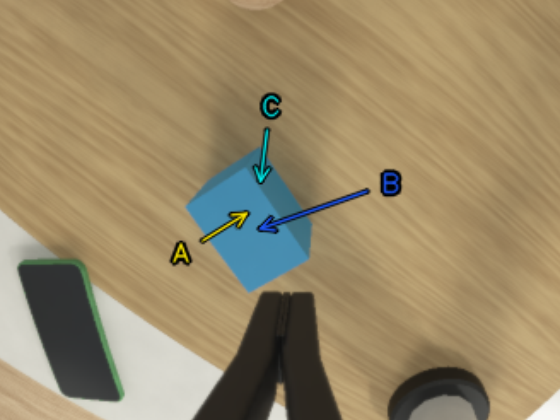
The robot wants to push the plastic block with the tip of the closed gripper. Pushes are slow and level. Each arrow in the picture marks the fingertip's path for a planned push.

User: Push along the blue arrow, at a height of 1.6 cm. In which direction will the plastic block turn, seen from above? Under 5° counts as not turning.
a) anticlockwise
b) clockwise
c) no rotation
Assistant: b
